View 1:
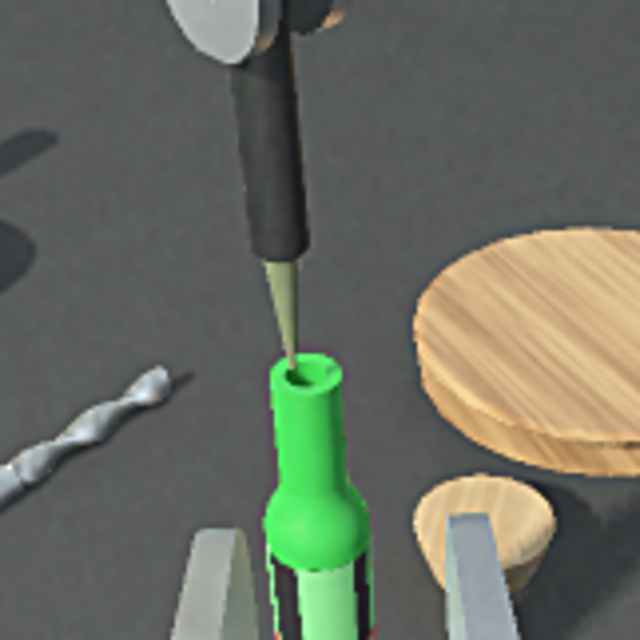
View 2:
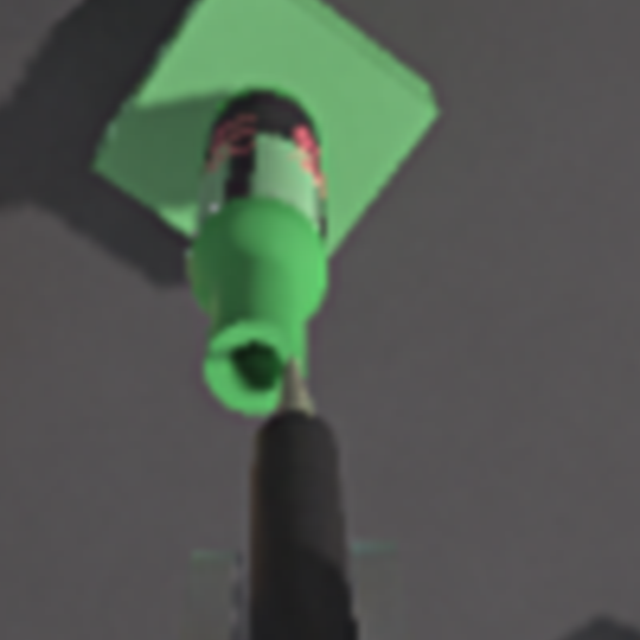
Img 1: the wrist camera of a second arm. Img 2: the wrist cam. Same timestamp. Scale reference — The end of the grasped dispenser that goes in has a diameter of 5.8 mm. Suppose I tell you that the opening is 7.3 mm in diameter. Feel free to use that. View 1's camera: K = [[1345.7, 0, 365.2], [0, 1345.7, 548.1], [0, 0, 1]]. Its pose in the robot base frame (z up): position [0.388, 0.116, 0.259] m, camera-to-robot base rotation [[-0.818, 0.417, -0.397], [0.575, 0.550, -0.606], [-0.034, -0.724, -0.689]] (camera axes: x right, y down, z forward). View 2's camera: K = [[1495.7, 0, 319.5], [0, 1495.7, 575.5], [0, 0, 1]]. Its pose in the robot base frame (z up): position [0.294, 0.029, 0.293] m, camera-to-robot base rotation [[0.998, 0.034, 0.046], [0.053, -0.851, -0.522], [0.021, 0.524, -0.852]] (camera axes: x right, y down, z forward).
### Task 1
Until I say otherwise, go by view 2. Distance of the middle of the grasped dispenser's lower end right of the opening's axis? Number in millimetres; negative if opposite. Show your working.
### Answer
Tip at (291,360), opening at (254,368)
Gap along the axis ≈ 5.4 mm
Pushed straight in, it lands at (291,342)
Its miss has a component of 36.0 px right
Scale that way ≈ 8.14 px/mm
Offset = 36.0 / 8.14 = 4.4 mm
Answer: 4.4
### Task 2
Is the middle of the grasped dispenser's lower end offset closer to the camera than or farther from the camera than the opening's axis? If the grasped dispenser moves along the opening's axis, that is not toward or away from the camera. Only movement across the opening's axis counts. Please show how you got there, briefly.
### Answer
View 2: tip at (291,360), opening at (254,368)
View 1: tip at (293,367), opening at (305,374)
Let g be the gap along the axis, d the offset away from view 2's camera, and s the offset to the right in view 2
s ≈ 4.4 mm
In view 2 it looks -1.1 mm out along the axis: 0.4 g + 0.92 d - 0.03 s = -1.1
In view 1 it looks 1.3 mm out along the axis: 0.81 g + 0.5 d - 0.31 s = 1.3
Solving: g = 5.4 mm, d = -3.4 mm
Answer: closer
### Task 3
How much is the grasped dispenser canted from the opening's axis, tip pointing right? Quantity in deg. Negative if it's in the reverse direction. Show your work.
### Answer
Tip at (291,360)
50 mm back along its center line: (299,586)
If it were straight, that would be at (294,581)
The difference has a component of 5.9 px right
At about 11.0 px/mm, that's 5.9 / 11.0 = 0.5 mm
Its back end leans asin(0.5 / 50) = 1° that way, so its tip points left
Answer: -1
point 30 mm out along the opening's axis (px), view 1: (293,217)
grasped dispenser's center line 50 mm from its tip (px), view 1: (262,74)
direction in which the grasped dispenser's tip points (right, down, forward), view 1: [0.05, 0.72, 0.69]
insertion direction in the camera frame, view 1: [0.03, 0.72, 0.69]
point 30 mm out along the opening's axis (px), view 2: (250,482)
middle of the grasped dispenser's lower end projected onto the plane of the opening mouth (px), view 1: (295,393)
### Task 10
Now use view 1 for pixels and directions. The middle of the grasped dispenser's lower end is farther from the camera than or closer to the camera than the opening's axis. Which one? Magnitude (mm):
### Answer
closer, 5.2 mm
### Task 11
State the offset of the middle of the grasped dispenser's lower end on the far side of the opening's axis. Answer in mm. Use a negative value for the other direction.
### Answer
-5.2
